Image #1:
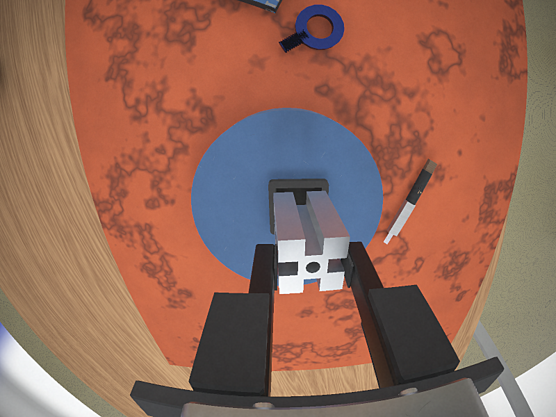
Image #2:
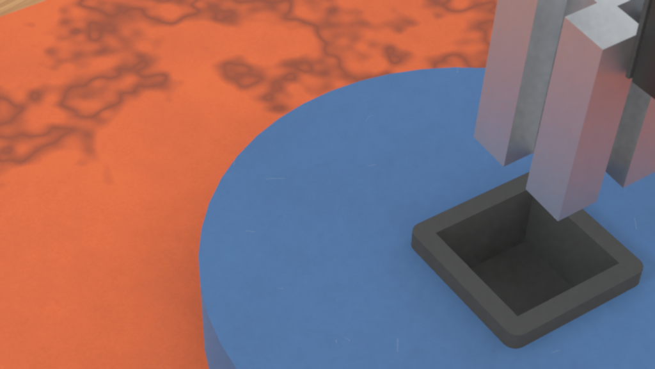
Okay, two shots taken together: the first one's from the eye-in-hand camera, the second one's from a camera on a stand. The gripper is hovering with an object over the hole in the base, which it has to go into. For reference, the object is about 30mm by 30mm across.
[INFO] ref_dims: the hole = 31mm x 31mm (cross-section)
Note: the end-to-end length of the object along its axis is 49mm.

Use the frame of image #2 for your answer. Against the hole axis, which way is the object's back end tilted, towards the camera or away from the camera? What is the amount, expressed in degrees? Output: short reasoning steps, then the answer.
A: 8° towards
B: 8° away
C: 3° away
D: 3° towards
If it were straight, the object would be seen about 49° from end-on
It's seen about 46° from end-on
Its back end leans 49 - 46 = 3° towards the camera, so its tip points away from the camera
So: D

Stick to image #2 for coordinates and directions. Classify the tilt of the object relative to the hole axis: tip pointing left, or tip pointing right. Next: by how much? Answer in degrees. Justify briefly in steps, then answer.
Tip at x=565, y=152
30 mm back along its center line: x=591, y=53
If it were straight, that would be at x=587, y=47
The difference has a component of 4.7 px right
At about 4.82 px/mm, that's 4.7 / 4.82 = 1.0 mm
Its back end leans asin(1.0 / 30) = 2° that way, so its tip points left
So: 2° left

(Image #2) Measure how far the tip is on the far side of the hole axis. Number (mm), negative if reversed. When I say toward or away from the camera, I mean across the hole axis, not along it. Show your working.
Image #2: tip at x=565, y=152, hole at x=526, y=247
Image #1: tip at x=299, y=215, hole at x=298, y=208
Let g be the gap along the axis, d the offset away from image #2's camera, and s the offset to the right in image #2
s ≈ 4.7 mm
In image #2 it looks 22.9 mm out along the axis: 0.7 g + 0.71 d - 0.01 s = 22.9
In image #1 it looks 3.7 mm out along the axis: 0.43 g - 0.74 d - 0.51 s = 3.7
Solving: g = 25.9 mm, d = 6.8 mm
So: +6.8

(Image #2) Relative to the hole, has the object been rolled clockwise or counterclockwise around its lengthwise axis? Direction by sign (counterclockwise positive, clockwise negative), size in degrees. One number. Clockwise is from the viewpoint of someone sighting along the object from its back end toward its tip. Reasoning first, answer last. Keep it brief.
Across its tip, its midline runs from x=524, y=113 to x=609, y=194
Matched to the hole, that would run from x=524, y=113 to x=609, y=194
So it's rolled about 0°
So: 0
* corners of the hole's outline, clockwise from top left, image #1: x=275, y=188, x=321, y=187, x=319, y=228, x=276, y=228
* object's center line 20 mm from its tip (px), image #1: x=304, y=232
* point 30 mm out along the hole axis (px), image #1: x=301, y=230
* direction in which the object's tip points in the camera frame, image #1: [-0.05, -0.44, 0.89]
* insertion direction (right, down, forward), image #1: [0.01, -0.43, 0.90]
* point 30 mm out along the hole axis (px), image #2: x=544, y=154
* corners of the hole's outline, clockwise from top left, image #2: x=435, y=233, x=534, y=186, x=619, y=263, x=517, y=316
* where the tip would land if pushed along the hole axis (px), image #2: x=549, y=232
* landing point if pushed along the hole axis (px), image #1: x=297, y=198
